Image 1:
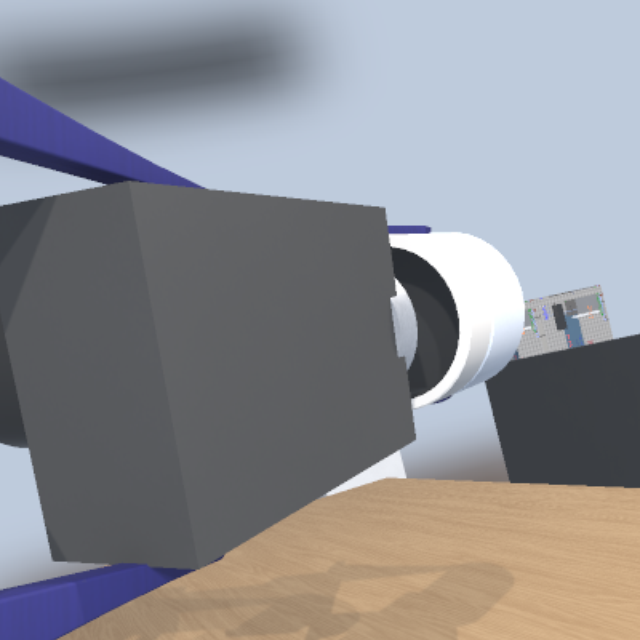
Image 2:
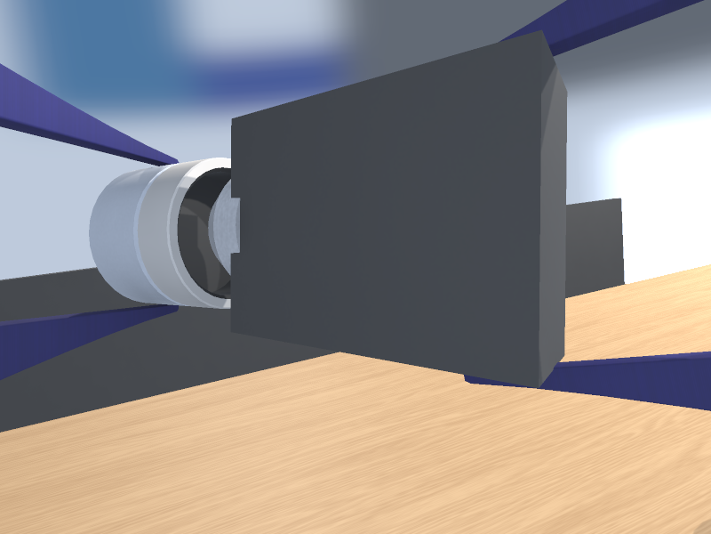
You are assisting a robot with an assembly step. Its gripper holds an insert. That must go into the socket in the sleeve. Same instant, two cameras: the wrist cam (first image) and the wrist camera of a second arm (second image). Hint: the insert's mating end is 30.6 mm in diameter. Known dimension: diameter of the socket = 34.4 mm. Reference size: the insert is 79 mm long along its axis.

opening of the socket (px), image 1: (390, 324)
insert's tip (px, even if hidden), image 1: (373, 324)
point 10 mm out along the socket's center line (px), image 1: (367, 330)
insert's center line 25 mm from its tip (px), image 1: (307, 339)
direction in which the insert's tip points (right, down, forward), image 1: [0.39, -0.19, 0.90]
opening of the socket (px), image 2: (230, 233)
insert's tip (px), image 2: (239, 230)
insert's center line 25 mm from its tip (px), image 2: (315, 227)
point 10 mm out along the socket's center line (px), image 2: (257, 232)
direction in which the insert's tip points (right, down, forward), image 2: [-0.85, -0.01, 0.53]
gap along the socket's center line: 0.49 cm
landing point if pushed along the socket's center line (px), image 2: (226, 231)
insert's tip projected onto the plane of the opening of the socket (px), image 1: (384, 322)

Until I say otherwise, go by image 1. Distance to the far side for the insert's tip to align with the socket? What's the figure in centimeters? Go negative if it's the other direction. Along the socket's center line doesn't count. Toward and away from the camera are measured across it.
-0.15

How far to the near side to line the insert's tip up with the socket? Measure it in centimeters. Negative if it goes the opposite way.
0.15
